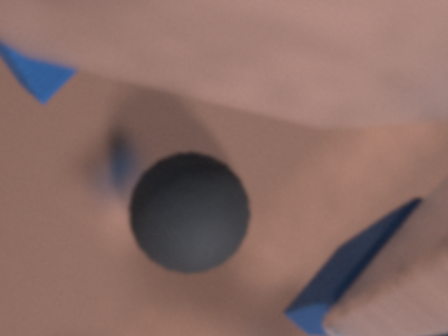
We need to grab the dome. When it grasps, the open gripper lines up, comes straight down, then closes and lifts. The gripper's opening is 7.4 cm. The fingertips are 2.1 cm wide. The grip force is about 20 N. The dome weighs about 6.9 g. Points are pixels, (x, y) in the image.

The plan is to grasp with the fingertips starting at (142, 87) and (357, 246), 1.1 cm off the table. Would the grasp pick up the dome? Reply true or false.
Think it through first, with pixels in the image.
Way in: clear.
The fingers overlap it by 0.5 cm from their tips.
They meet a corner or a slope.
That's too steep for friction to hold.
Answer: false
